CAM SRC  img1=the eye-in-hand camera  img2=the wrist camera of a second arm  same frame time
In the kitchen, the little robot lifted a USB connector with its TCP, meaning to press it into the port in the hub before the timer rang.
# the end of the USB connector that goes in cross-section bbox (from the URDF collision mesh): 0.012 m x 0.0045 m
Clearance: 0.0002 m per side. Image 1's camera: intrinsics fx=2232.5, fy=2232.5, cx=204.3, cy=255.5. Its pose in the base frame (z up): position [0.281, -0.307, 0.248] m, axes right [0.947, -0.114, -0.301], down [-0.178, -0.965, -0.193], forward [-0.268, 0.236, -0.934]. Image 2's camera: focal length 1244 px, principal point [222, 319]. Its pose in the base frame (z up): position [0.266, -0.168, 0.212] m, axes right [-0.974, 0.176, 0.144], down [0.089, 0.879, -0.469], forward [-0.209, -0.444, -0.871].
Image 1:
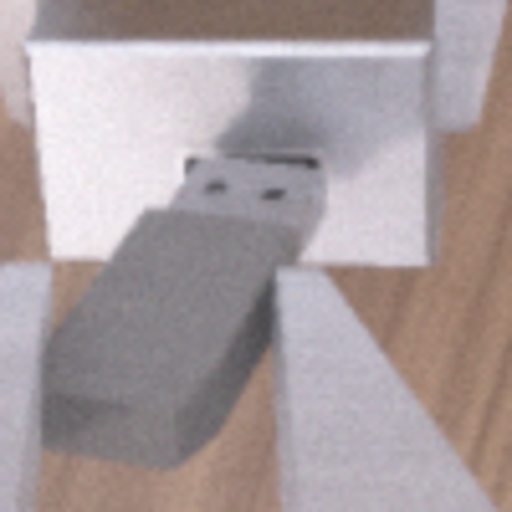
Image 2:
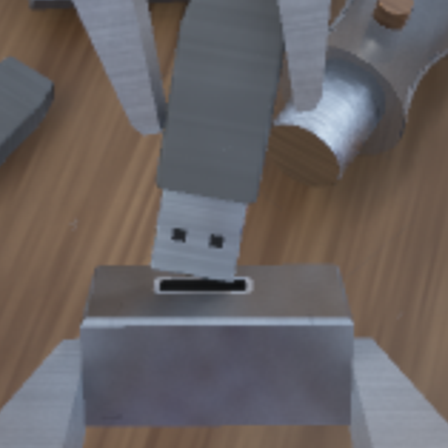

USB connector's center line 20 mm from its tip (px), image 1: [192, 295]

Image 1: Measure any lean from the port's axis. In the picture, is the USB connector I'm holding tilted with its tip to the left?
No

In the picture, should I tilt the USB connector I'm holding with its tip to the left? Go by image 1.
Yes
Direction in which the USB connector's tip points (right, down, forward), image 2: [-0.17, 0.93, 0.34]
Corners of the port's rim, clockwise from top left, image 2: [160, 279], [245, 278], [246, 291], [159, 291]
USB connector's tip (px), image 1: [265, 182]
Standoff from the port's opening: 2.5 mm
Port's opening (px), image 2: [203, 285]
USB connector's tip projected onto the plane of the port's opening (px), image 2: [192, 287]
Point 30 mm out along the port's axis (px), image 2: [201, 78]
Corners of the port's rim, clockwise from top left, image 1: [183, 155], [318, 157], [321, 206], [187, 204]
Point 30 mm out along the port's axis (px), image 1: [200, 346]
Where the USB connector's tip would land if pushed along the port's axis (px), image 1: [268, 170]
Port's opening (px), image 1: [252, 180]

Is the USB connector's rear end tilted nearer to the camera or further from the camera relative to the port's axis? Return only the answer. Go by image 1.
Further

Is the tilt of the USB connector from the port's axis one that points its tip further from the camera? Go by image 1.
No

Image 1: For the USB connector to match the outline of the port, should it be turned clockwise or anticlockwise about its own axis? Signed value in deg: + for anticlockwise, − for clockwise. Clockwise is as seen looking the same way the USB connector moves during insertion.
2

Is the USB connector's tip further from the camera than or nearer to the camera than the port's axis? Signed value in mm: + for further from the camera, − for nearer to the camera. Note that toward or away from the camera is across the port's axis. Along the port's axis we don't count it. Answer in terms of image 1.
-1.5

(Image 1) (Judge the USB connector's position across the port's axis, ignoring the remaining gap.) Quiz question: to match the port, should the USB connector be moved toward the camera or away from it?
Away from it

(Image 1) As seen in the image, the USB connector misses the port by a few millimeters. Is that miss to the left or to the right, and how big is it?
To the right, 1.2 mm

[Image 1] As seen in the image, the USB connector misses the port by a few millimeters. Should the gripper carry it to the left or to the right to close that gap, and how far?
To the left, 1.2 mm
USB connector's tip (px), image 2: [191, 271]

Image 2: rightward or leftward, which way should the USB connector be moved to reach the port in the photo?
rightward

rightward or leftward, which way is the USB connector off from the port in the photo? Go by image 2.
leftward
